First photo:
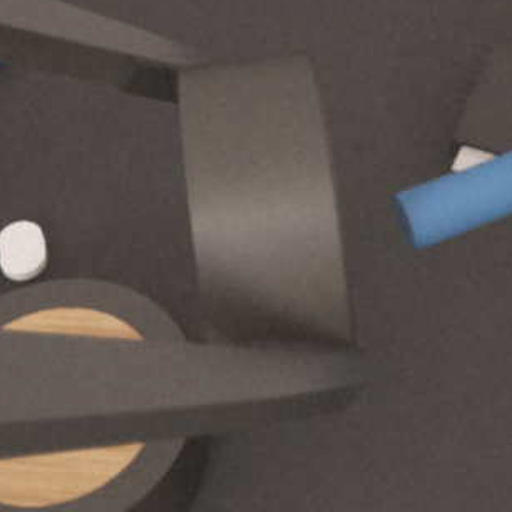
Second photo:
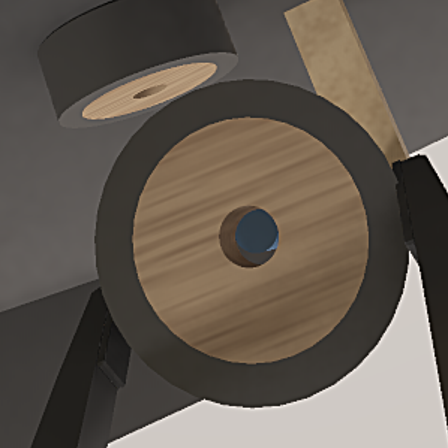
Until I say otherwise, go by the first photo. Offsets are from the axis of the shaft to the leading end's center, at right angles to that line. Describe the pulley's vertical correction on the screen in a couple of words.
Move it down
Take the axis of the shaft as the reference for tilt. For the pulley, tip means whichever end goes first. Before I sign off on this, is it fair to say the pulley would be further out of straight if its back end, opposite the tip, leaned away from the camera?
Yes
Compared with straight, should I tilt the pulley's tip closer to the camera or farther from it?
Farther from the camera.
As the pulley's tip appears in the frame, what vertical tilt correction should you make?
Tip tilted up
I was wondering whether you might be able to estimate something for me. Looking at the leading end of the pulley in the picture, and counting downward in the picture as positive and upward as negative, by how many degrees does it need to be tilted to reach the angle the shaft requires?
-12°
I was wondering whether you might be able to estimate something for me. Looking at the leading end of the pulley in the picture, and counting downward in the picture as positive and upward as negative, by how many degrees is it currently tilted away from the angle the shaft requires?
+12°
